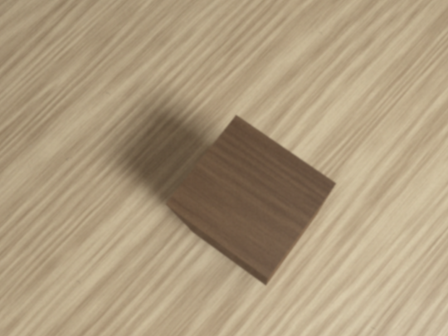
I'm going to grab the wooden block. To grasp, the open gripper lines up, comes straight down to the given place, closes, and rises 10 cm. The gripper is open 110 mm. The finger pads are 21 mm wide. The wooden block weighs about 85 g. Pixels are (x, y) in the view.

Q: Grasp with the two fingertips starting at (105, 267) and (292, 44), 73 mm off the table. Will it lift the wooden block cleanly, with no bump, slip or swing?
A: No.
